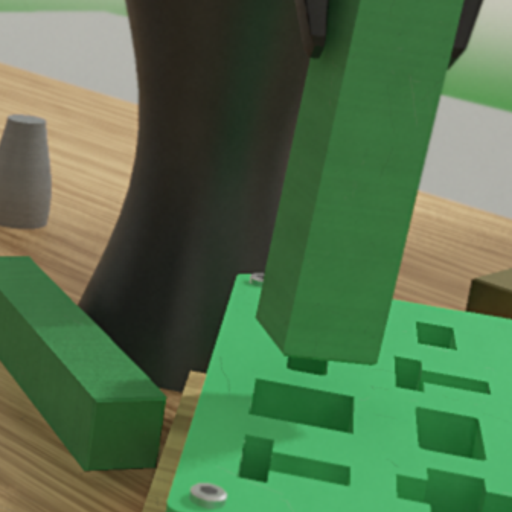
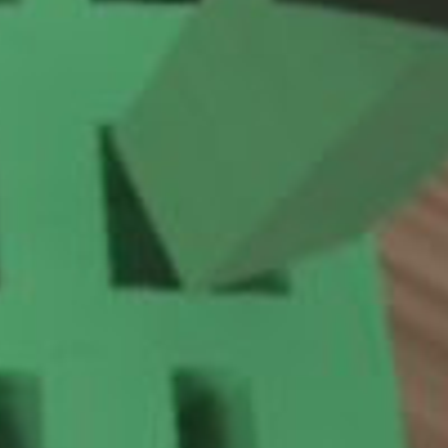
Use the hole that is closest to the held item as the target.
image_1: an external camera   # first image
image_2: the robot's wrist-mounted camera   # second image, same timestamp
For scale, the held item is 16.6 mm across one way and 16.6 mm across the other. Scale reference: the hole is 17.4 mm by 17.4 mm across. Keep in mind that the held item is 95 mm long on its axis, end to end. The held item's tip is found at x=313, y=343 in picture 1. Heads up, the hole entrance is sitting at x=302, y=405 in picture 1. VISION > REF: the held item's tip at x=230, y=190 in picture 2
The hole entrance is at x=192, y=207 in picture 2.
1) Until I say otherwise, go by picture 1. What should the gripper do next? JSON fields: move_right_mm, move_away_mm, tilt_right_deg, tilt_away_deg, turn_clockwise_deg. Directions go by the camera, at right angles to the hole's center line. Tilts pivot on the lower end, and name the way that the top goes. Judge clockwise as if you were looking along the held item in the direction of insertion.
{"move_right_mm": -0.1, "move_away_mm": -2.1, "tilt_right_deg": -3, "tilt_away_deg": 0, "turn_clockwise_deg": 20}
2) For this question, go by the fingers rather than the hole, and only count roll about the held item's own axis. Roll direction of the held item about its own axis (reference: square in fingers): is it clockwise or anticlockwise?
anticlockwise
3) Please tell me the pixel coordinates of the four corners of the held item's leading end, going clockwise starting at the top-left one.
x=258, y=322, x=341, y=331, x=371, y=365, x=284, y=356
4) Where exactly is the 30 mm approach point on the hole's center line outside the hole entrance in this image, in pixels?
x=331, y=238
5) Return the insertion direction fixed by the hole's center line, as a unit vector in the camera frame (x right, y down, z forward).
[-0.11, 0.96, 0.24]
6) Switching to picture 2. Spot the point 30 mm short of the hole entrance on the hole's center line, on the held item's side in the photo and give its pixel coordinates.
x=308, y=88
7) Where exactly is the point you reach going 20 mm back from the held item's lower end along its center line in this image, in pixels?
x=300, y=109
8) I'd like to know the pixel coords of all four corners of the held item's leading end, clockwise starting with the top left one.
x=118, y=142, x=268, y=93, x=345, y=239, x=190, y=290
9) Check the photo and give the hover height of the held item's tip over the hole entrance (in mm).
11
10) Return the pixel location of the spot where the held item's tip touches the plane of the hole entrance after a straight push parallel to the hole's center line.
x=193, y=227
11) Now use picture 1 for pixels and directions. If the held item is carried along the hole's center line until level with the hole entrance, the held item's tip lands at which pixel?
x=304, y=400
